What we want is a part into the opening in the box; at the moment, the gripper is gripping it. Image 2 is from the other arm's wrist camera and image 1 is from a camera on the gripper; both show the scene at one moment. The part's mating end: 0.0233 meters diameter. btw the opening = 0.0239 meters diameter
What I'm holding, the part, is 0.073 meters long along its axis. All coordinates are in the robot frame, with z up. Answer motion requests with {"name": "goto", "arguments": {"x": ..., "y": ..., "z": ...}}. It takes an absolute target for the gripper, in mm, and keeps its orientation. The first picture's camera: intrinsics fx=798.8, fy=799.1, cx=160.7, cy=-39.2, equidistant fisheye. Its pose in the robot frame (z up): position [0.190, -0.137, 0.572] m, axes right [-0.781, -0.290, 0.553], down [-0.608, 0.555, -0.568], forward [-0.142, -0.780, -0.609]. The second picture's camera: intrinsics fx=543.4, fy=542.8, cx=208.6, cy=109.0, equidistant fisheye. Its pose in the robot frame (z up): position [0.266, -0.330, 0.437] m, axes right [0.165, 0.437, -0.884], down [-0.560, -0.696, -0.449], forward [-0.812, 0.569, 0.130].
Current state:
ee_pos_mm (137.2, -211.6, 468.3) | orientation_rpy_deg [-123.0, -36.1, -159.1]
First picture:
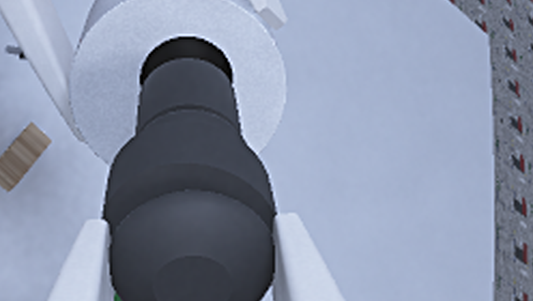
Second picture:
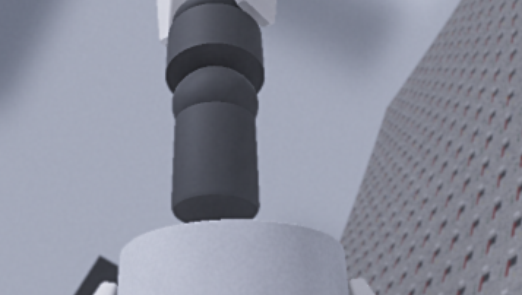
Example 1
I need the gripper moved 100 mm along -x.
{"name": "goto", "arguments": {"x": 37.2, "y": -211.6, "z": 468.3}}
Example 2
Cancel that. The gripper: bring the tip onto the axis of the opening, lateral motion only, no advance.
{"name": "goto", "arguments": {"x": 137.2, "y": -211.6, "z": 468.3}}
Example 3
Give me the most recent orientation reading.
[-123.0, -36.1, -159.1]
